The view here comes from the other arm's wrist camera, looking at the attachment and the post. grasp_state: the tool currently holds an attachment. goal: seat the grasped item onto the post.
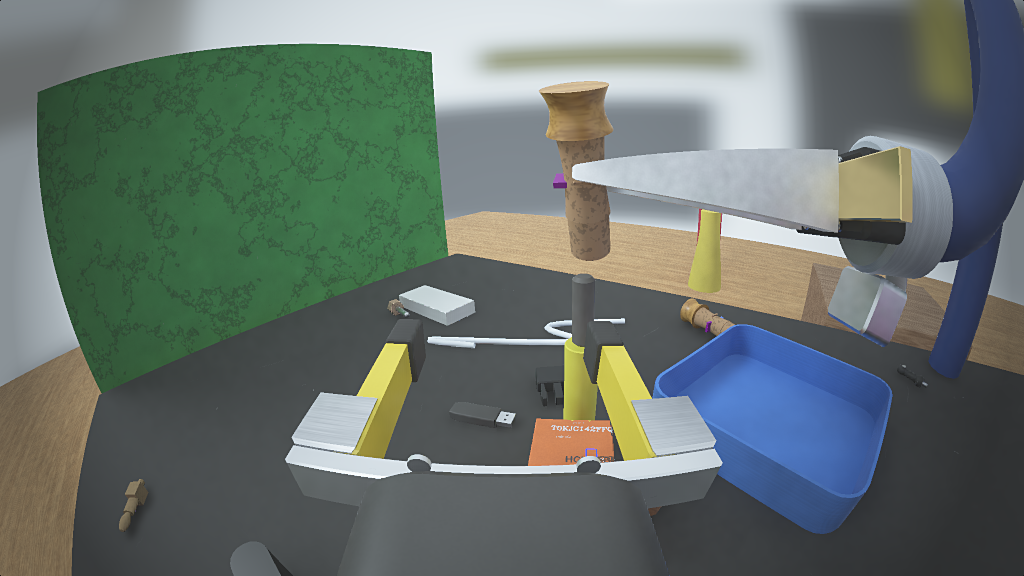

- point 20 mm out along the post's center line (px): (583, 238)
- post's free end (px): (583, 276)
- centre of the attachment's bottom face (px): (590, 249)
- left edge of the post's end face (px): (575, 275)
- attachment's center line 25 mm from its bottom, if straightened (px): (590, 200)
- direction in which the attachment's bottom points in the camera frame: [0.18, 0.77, 0.62]
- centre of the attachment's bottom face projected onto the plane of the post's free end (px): (590, 274)
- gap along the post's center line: 13 mm
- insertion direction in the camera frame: [0.06, 0.93, 0.35]
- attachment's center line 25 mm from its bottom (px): (587, 205)

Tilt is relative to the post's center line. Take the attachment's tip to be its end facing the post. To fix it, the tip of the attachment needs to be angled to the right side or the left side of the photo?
It needs to be angled to the left side.

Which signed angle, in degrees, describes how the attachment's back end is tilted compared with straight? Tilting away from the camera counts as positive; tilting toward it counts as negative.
-19.0°

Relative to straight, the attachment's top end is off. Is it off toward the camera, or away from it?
toward
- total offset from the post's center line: 4 mm
